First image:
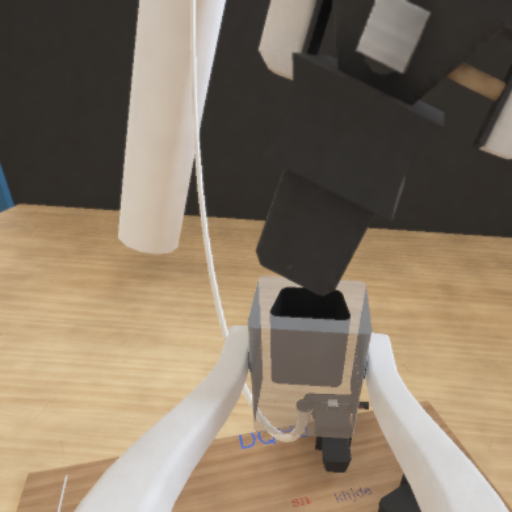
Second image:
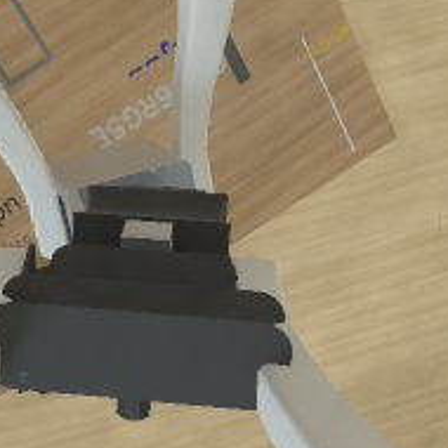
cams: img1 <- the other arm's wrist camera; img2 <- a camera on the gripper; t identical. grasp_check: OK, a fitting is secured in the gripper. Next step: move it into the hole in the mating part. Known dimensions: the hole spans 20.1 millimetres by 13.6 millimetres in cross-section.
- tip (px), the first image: (297, 270)
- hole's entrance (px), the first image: (310, 302)
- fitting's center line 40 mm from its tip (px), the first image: (379, 83)
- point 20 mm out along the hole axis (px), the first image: (315, 230)
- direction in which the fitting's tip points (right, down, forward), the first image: [-0.35, 0.73, 0.59]
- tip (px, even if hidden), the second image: (162, 211)
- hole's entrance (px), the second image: (139, 222)
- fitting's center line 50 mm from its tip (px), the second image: (142, 314)
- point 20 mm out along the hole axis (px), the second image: (161, 246)
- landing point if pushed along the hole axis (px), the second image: (149, 199)
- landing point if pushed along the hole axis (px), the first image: (296, 312)

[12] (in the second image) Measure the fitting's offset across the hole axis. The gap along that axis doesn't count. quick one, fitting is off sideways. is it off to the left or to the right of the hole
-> to the right

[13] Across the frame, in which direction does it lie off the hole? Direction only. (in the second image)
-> right

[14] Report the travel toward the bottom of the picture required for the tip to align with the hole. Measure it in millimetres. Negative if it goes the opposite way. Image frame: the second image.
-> 5.4

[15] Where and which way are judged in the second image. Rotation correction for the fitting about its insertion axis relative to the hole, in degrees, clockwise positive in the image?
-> -15

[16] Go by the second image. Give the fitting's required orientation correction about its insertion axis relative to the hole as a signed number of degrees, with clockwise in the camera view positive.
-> -15°

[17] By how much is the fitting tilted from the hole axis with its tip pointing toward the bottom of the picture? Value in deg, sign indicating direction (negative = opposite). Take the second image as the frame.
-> -4

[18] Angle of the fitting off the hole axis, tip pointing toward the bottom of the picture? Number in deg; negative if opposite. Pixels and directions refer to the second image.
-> -4

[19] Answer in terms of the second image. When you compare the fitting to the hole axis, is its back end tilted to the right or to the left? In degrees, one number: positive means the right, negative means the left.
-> -19

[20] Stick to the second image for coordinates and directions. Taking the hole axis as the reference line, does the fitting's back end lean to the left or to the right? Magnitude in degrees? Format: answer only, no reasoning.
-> left, 19°

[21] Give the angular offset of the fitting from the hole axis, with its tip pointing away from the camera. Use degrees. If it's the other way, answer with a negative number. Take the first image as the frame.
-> 0
